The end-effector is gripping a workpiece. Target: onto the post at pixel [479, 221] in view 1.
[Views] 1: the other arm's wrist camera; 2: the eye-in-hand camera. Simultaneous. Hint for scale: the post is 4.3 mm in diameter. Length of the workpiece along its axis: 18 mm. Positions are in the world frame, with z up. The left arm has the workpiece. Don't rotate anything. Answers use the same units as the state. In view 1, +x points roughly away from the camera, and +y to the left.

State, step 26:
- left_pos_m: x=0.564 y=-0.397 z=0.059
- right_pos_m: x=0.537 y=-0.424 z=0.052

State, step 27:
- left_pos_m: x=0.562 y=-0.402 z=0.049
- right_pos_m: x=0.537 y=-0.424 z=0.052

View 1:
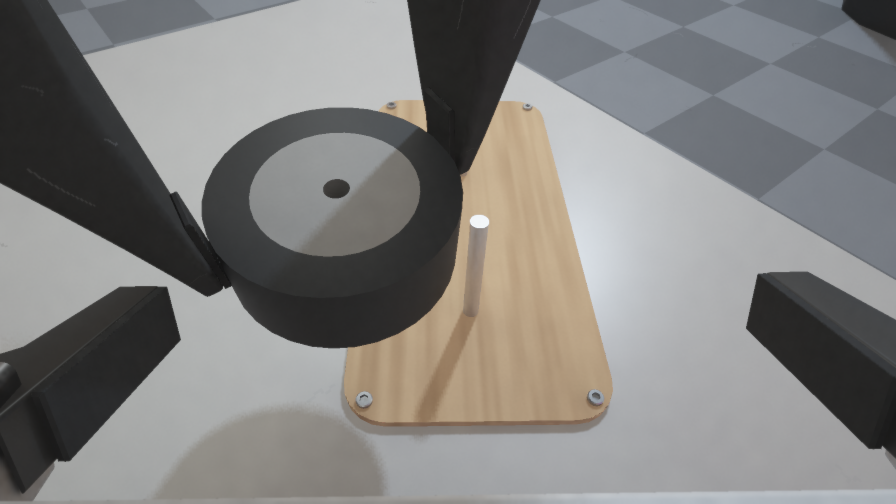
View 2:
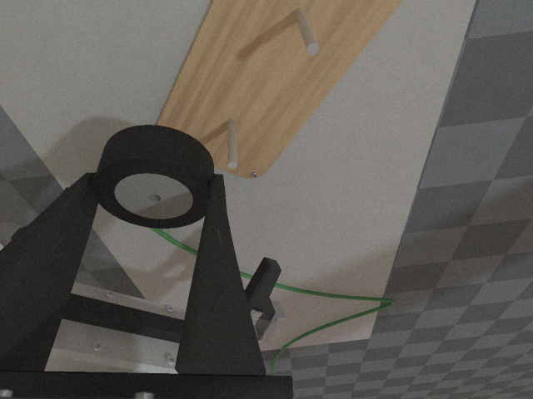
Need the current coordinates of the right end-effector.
x=0.537 y=-0.424 z=0.052
